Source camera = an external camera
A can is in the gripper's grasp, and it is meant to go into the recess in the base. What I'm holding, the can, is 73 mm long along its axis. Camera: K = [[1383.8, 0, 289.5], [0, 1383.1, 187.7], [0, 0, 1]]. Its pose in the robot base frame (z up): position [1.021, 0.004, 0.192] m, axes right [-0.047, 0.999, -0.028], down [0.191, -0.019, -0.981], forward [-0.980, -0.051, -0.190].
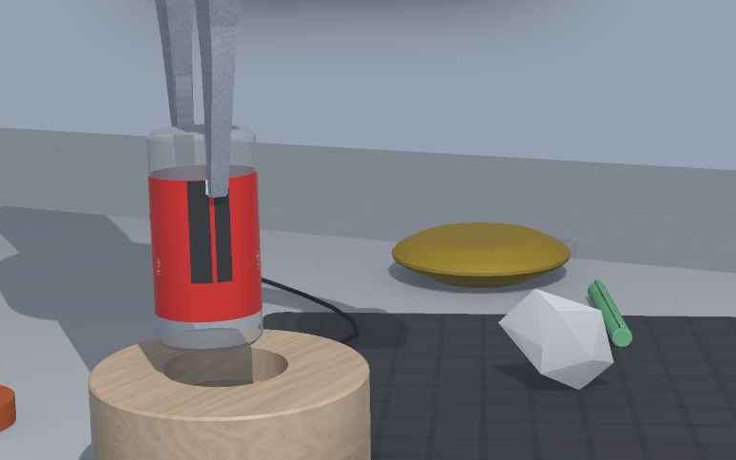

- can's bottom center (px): (210, 339)
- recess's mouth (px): (225, 366)
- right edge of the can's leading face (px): (257, 337)
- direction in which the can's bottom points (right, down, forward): [0.03, 0.99, 0.15]
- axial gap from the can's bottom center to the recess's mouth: 10 mm
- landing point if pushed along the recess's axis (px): (211, 369)
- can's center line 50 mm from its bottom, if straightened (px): (204, 196)
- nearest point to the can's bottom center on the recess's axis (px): (224, 337)

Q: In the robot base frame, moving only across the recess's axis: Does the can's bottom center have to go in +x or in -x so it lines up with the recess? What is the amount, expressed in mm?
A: -x, 3 mm

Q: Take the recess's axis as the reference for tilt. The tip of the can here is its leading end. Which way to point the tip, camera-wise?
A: Away from the camera.

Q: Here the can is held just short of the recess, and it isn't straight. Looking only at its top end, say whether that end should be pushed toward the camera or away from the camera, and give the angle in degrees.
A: Toward the camera, 2°

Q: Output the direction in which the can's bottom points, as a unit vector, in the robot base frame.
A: [0.04, 0.01, -1.00]

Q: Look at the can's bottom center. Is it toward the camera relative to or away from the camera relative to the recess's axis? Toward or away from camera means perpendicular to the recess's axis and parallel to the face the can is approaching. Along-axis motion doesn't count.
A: toward

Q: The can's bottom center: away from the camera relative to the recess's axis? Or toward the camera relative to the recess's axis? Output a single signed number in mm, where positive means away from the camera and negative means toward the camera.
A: -3

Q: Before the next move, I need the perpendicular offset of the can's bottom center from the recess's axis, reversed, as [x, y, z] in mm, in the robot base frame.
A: [-3.1, 4.6, 0.0]

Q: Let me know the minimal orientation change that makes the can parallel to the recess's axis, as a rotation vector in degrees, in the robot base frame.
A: [0, 2, 0]

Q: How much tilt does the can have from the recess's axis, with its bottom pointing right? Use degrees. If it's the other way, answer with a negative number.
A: 0
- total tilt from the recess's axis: 2 deg
